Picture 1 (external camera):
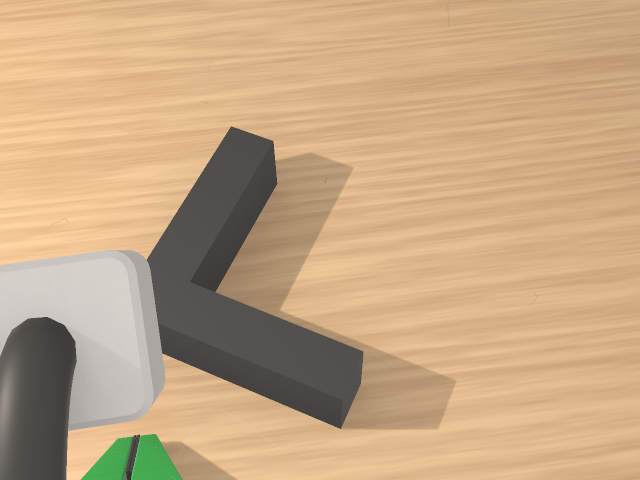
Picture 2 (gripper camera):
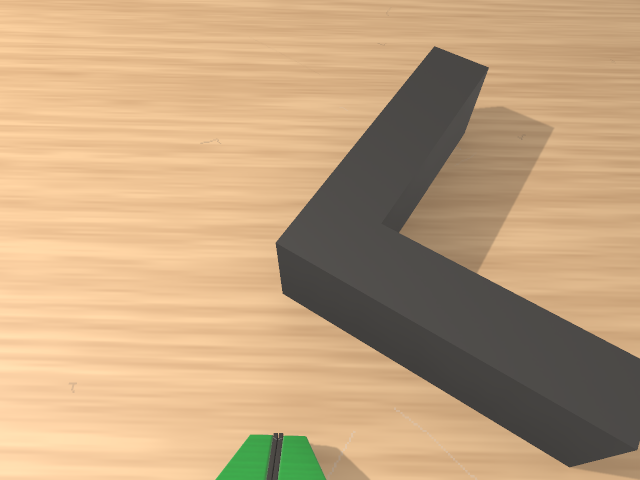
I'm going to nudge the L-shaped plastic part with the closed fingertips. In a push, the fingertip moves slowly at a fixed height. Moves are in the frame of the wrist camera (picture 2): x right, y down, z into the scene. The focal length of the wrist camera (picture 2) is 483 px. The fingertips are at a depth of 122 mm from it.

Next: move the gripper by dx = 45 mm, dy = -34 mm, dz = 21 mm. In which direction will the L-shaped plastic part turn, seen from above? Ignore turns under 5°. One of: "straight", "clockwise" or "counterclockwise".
counterclockwise
